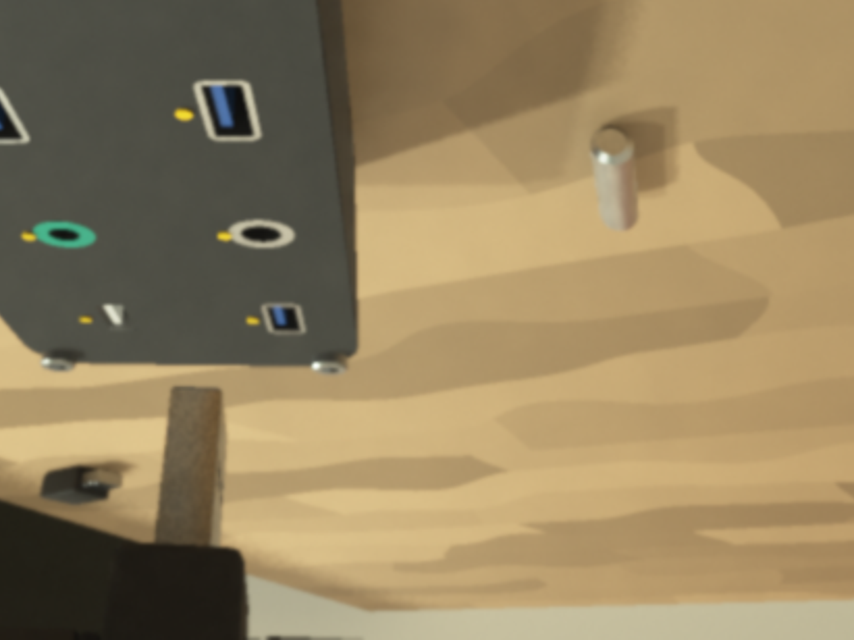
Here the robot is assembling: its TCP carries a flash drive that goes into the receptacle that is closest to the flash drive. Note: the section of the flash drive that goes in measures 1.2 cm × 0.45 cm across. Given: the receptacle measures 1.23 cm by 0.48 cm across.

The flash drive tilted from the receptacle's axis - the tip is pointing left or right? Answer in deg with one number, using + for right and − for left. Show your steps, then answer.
Tip at (200, 411)
10 mm back along its center line: (188, 543)
If it were straight, that would be at (190, 545)
The difference has a component of 1.3 px left
At about 12.06 px/mm, that's 1.3 / 12.06 = 0.1 mm
Its rear end leans asin(0.1 / 10) = 1° that way, so its tip points right
Answer: 1
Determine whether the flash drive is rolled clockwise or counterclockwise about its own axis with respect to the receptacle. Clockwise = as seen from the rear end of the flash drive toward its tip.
clockwise
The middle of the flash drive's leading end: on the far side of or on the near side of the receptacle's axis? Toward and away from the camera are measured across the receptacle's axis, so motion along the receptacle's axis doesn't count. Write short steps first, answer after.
Tip at (200, 411), receptacle at (228, 111)
Gap along the axis ≈ 32.5 mm
Pushed straight in, it lands at (225, 88)
Its miss has a component of 22.5 px to the near side
Scale that way ≈ 4.35 px/mm
Offset = 22.5 / 4.35 = 5.2 mm
Answer: near side
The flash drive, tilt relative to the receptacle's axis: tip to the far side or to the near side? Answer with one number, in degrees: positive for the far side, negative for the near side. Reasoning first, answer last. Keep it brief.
Tip at (200, 411)
10 mm back along its center line: (188, 543)
If it were straight, that would be at (190, 545)
The difference has a component of 1.6 px to the near side
At about 2.08 px/mm, that's 1.6 / 2.08 = 0.8 mm
Its rear end leans asin(0.8 / 10) = 5° that way, so its tip points to the far side
Answer: 5
